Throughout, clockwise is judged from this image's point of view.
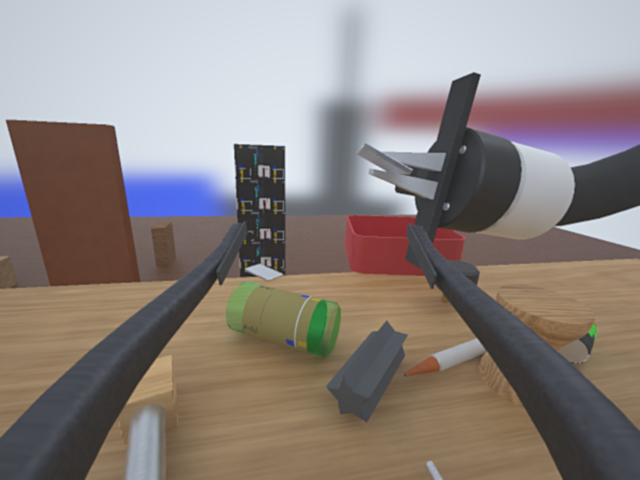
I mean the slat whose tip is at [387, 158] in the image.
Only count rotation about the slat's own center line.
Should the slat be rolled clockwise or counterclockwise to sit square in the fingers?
Counterclockwise

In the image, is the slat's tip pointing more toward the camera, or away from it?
Toward
